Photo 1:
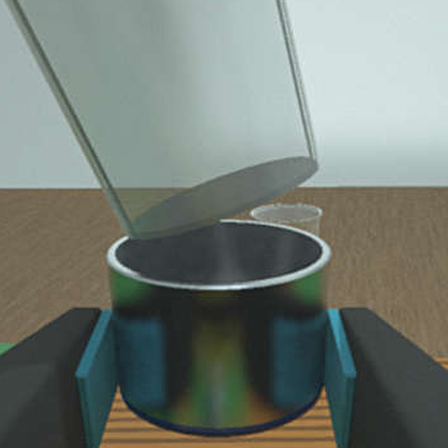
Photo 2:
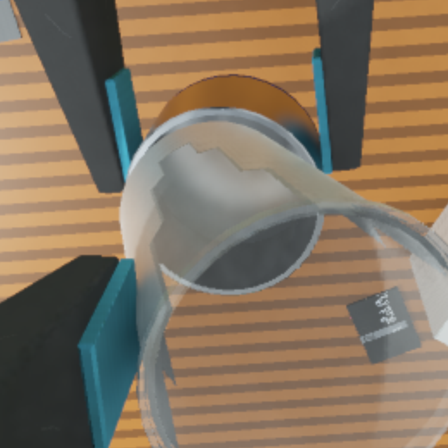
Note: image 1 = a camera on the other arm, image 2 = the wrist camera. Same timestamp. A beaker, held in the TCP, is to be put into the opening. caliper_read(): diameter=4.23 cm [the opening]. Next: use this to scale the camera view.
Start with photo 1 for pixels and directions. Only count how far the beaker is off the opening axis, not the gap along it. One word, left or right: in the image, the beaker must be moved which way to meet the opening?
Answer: left
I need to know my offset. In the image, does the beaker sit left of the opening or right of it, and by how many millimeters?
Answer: Right of it, 0.7 mm
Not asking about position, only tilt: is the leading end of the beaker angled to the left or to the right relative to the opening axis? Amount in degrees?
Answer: right, 19 degrees
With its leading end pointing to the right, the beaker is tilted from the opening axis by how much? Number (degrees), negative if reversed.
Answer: +19
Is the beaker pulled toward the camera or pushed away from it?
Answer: pulled
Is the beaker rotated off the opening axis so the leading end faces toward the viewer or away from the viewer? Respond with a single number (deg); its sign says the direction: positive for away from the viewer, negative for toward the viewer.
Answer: -2
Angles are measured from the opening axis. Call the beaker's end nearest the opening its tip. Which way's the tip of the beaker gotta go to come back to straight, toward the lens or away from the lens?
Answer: Away
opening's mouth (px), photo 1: [219, 248]
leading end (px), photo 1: [221, 197]
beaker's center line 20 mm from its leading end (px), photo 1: [184, 92]
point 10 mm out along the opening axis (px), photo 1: [218, 199]
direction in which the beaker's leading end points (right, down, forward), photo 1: [0.33, 0.86, 0.39]
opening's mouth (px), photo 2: [224, 206]
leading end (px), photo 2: [213, 213]
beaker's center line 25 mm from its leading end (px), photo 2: [243, 257]
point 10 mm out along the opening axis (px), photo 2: [220, 223]
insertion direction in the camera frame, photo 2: [0.01, -0.47, 0.88]
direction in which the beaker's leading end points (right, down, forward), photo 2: [-0.32, -0.43, 0.85]
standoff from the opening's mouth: 11.1 mm
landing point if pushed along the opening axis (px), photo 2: [219, 195]
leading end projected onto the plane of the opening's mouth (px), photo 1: [222, 252]
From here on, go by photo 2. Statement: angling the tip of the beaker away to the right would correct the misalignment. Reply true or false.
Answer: true
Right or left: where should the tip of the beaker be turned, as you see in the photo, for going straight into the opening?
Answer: right
